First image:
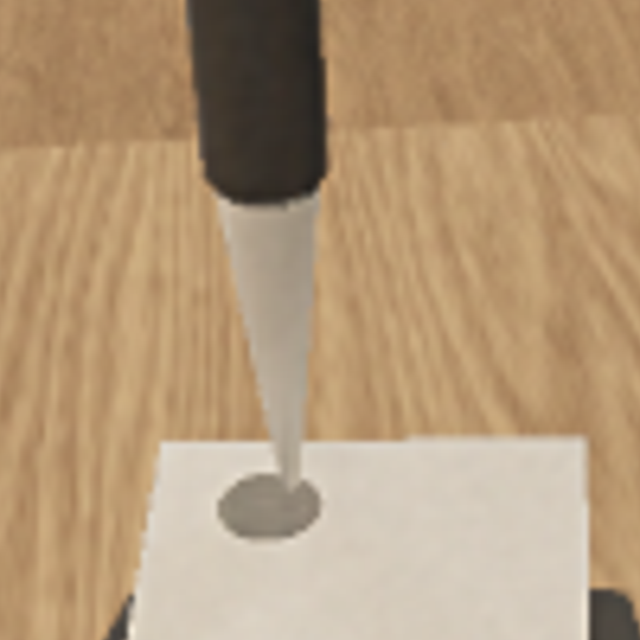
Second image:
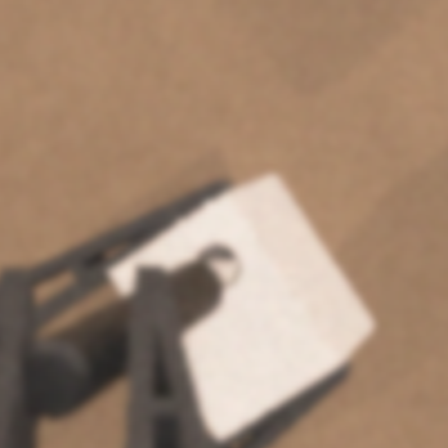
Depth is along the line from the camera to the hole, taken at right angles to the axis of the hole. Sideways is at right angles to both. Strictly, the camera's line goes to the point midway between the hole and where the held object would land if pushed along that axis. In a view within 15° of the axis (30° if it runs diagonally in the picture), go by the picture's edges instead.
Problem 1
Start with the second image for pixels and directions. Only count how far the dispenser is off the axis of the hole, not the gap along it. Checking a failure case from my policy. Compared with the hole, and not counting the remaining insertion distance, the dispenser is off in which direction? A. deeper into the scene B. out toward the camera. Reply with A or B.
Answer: B

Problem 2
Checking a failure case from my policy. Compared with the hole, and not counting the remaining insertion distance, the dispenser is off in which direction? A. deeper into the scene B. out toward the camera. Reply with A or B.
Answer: B

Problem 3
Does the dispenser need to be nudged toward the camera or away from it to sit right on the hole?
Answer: Away from it
